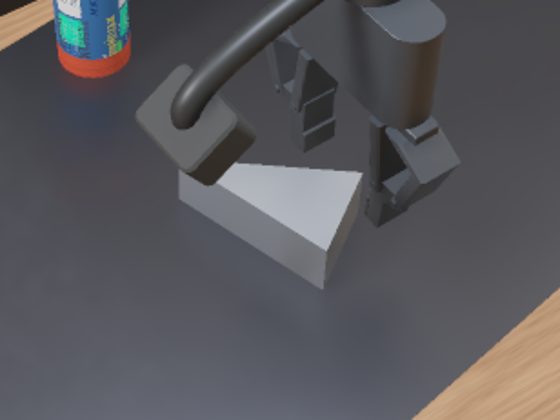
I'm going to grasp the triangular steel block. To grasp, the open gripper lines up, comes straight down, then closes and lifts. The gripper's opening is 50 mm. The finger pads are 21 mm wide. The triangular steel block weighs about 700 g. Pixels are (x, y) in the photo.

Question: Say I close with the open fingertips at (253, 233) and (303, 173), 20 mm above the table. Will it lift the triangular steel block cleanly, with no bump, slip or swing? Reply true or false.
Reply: true
